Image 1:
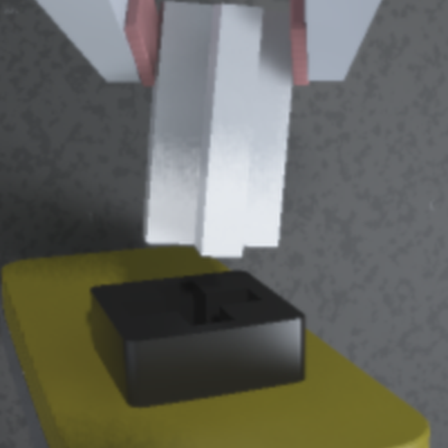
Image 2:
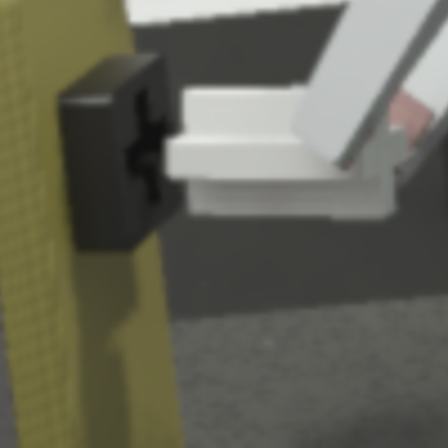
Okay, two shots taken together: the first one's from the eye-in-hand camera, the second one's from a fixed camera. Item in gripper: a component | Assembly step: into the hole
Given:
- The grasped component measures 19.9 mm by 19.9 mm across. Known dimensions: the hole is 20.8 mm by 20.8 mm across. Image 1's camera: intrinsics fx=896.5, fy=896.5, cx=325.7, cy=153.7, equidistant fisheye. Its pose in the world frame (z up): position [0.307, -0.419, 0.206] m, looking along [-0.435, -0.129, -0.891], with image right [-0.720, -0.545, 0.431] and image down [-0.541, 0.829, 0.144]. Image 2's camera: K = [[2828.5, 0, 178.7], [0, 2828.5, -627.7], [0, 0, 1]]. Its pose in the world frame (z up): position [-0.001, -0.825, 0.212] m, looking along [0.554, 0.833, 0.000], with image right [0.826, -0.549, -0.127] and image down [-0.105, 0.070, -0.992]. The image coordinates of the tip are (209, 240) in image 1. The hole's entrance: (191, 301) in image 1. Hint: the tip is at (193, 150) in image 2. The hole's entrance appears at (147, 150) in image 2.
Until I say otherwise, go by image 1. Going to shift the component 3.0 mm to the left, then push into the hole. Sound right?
Not yet. Swing the component's back end 5° to the left, pivoting on its tip. Twist it 8° anticlockwise, as seen from its back end. Then make that move, and push it straight in.
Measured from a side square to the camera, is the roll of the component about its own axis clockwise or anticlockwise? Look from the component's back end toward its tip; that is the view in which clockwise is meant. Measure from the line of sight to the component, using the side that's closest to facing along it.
anticlockwise
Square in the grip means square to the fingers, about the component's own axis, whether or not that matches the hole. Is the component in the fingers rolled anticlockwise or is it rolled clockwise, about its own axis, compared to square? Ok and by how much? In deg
anticlockwise, 17°
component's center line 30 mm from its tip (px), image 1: (225, 41)
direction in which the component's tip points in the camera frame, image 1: [-0.09, 0.99, 0.11]
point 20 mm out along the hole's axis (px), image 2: (257, 147)
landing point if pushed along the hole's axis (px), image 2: (141, 152)
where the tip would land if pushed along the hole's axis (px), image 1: (211, 300)
